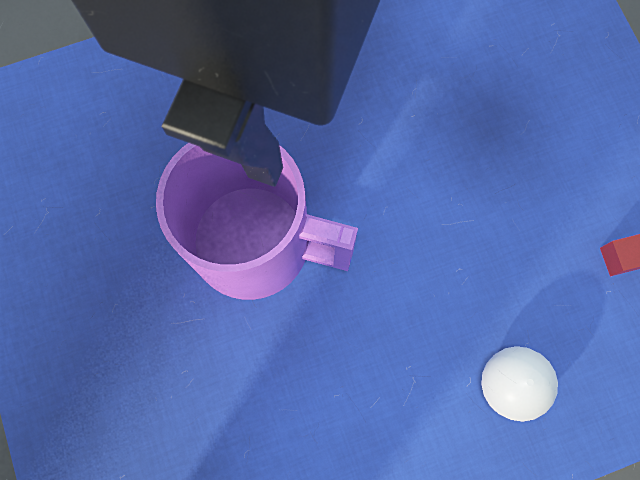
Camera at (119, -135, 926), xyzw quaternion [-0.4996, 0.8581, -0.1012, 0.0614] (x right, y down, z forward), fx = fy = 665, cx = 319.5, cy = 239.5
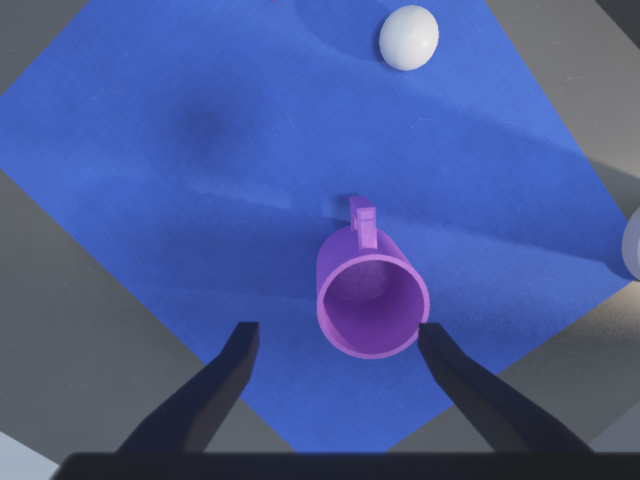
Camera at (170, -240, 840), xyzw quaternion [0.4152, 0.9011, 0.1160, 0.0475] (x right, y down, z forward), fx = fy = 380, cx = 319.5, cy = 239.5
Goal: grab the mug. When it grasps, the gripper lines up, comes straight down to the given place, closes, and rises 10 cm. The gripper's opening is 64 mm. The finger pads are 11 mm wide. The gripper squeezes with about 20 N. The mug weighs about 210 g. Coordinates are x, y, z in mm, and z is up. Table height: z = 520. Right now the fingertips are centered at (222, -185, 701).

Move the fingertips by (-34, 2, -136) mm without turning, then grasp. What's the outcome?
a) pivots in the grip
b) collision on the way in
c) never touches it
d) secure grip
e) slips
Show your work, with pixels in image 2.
Open fingertips: (317, 212) and (404, 213)
Their height above the table: 45 mm
Way in: clear.
The fingers overlap it by 34 mm from their tips.
Width at the pads: 12 mm
Once gripped, the pads press on it head-on.
Weight: about 210 g
Center of mass: (363, 273), 50 mm horizontally from the middle of where it's gripped
The pads can hold that.
Answer: d

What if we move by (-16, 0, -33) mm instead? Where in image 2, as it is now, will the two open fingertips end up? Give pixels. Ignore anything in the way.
(290, 276) and (423, 277)

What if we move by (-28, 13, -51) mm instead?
(327, 264) and (448, 264)

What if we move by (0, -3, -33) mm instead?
(264, 297) and (395, 298)

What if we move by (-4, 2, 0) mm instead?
(269, 330) and (428, 331)

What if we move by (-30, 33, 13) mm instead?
(374, 347) and (545, 347)

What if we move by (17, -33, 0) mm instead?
(168, 315) and (329, 316)

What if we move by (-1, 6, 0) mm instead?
(274, 340) and (431, 341)
